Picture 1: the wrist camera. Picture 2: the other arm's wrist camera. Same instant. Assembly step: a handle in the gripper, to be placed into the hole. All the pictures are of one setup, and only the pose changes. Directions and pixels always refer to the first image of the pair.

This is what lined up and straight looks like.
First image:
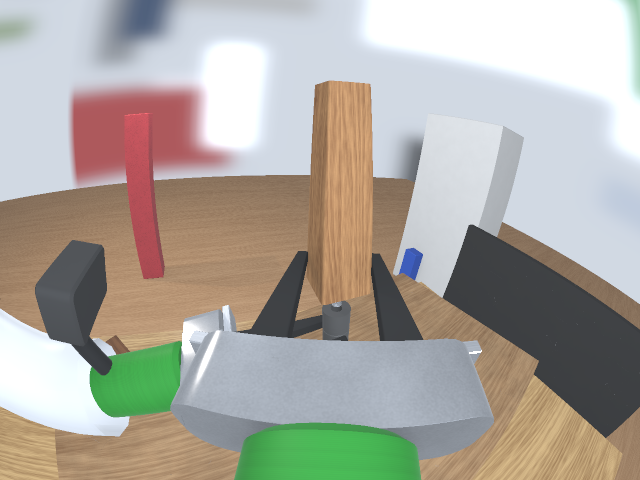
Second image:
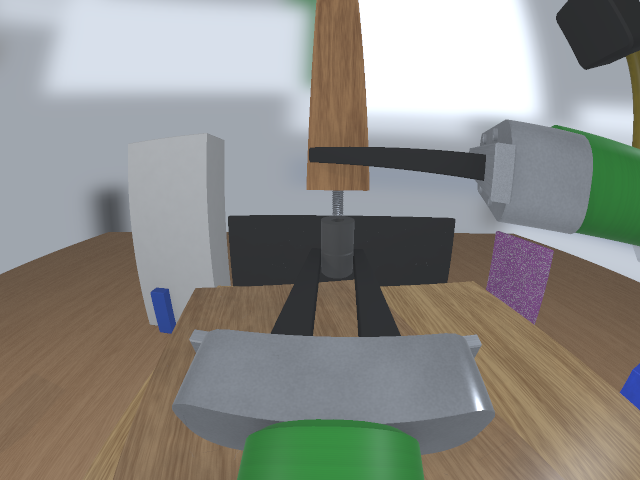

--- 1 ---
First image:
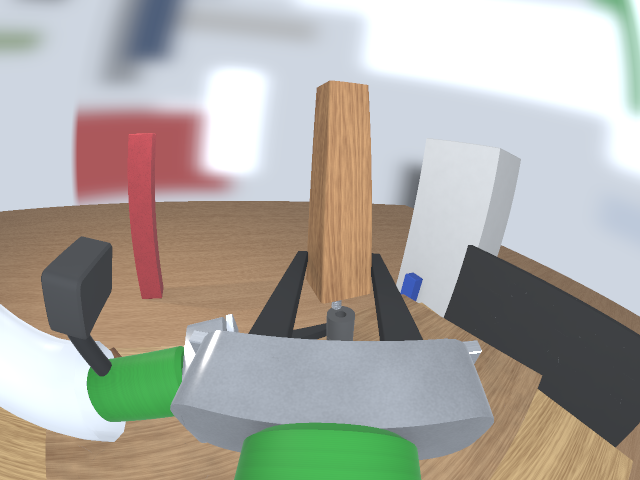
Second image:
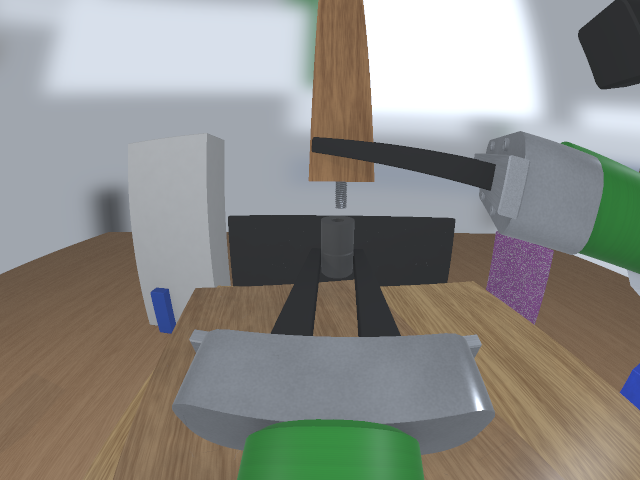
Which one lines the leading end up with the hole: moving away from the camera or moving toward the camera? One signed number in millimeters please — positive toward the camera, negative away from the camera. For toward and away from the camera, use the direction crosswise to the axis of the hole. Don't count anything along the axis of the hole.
-3.1
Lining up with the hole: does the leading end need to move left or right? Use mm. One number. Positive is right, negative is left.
3.0
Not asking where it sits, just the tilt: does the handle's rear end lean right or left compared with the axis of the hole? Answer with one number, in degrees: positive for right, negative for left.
0
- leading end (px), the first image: (336, 306)
